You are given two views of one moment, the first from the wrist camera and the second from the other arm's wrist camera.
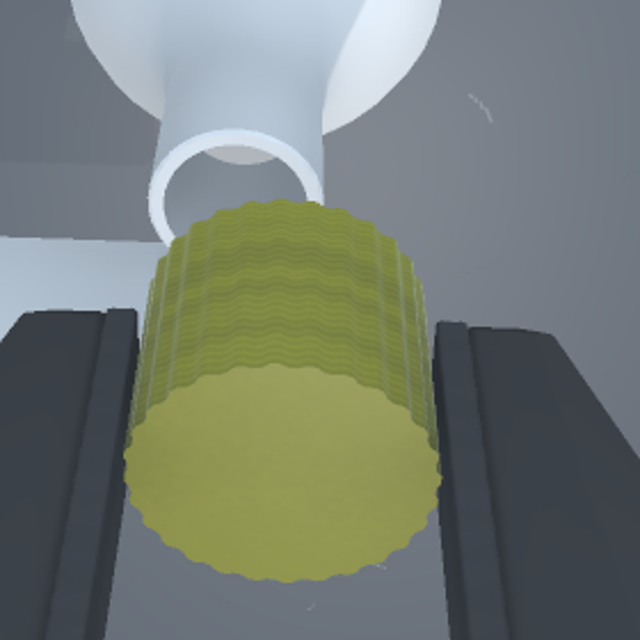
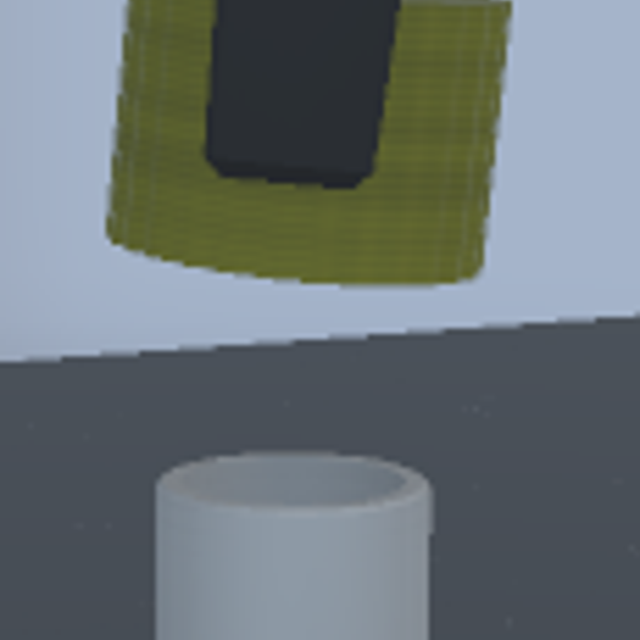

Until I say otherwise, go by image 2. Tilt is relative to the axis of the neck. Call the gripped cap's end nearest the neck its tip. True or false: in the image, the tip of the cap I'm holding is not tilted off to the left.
False

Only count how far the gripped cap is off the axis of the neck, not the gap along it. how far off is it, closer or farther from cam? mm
farther, 4.4 mm

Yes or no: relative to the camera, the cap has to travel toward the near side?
Yes
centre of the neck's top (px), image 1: (235, 206)
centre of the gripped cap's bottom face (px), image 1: (286, 306)
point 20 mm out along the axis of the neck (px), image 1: (220, 386)
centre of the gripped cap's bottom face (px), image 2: (293, 252)
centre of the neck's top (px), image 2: (293, 480)
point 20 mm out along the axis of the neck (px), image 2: (295, 107)
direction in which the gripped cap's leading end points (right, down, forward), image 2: [-0.10, 0.98, 0.16]
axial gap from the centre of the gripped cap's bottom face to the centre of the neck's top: 11.7 mm
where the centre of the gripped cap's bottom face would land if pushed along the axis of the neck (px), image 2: (292, 463)
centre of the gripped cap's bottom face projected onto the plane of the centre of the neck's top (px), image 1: (288, 209)
